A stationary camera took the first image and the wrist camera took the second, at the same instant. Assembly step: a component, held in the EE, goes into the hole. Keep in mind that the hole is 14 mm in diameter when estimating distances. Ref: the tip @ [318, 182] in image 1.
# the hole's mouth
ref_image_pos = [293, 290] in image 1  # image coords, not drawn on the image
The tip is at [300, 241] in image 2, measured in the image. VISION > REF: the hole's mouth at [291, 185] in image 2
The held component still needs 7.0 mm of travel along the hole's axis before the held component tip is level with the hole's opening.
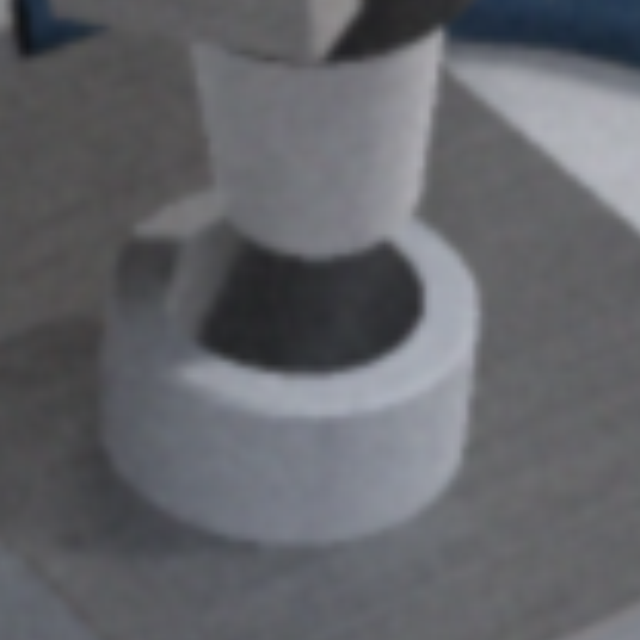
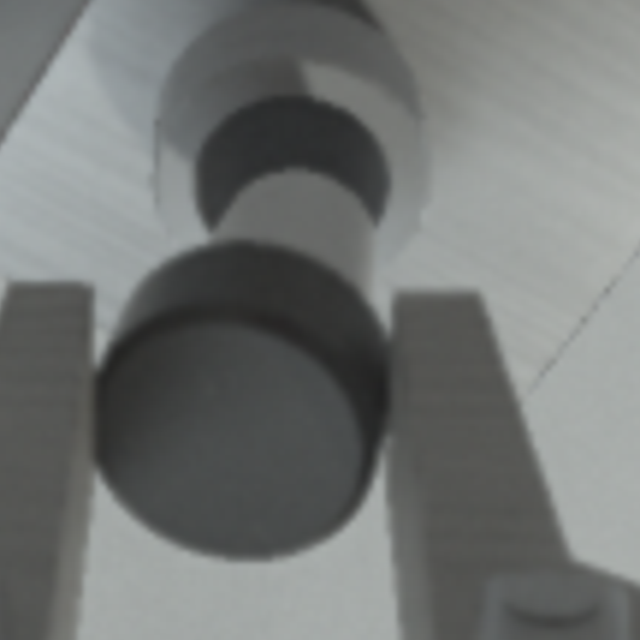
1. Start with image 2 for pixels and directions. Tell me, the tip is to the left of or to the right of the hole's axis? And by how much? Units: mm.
right, 1 mm
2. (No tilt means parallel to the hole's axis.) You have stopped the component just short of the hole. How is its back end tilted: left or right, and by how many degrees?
Left, 10°
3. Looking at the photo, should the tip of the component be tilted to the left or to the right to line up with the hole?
To the left.
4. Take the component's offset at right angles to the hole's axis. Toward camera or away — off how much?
1 mm away from the camera.
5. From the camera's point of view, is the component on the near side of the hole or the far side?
The far side.
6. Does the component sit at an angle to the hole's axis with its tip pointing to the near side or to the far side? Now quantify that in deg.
far side, 1°
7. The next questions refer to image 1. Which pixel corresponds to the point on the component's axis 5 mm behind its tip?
[317, 114]
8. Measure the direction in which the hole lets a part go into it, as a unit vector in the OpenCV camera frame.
[-0.12, 0.78, 0.61]
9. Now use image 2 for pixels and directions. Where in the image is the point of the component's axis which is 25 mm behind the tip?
[232, 429]
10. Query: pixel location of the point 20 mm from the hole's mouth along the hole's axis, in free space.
[293, 330]
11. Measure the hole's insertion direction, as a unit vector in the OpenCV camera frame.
[0.02, -0.51, 0.86]
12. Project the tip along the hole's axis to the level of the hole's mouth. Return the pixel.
[299, 193]
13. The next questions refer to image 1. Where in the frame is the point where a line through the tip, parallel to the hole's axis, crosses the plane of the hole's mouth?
[308, 288]
